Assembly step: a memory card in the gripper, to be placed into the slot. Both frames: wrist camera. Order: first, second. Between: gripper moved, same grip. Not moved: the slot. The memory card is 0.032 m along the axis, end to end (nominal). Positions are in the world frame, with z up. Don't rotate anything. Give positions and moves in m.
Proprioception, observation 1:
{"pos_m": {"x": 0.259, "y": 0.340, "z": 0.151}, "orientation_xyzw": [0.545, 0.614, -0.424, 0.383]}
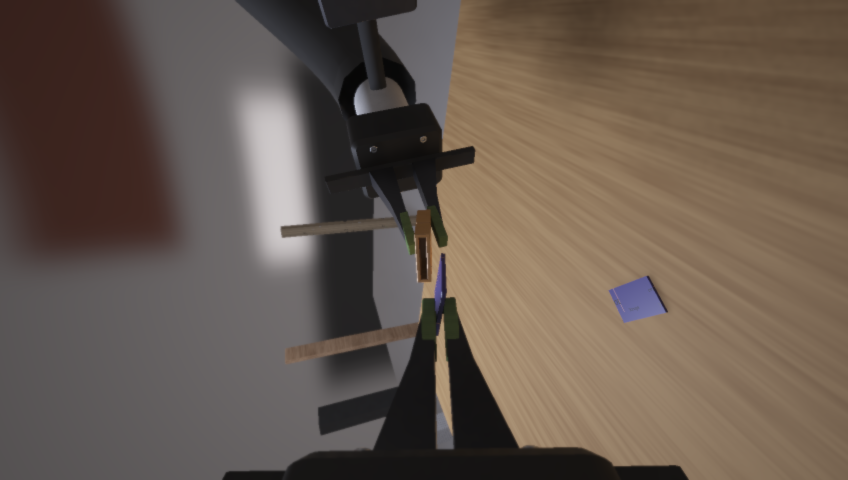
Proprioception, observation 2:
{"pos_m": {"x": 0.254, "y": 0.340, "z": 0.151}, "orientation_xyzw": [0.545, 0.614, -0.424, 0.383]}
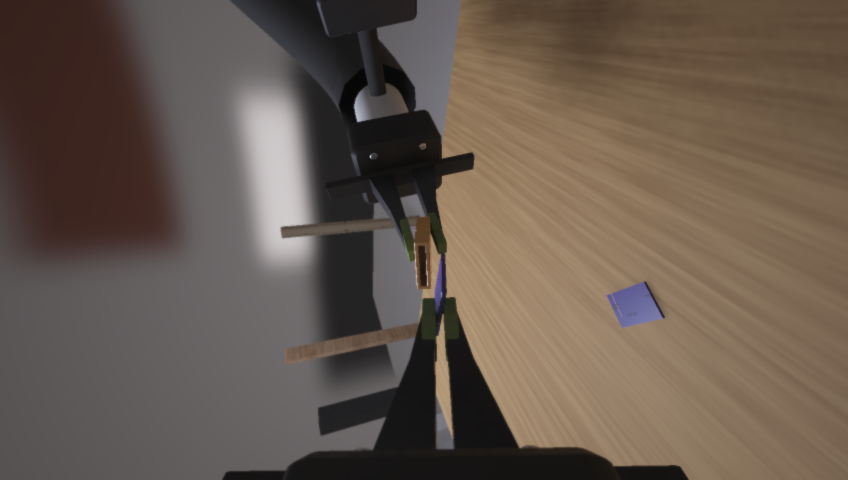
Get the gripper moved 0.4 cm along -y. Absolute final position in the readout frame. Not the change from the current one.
{"x": 0.254, "y": 0.336, "z": 0.151}

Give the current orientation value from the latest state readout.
[0.545, 0.614, -0.424, 0.383]
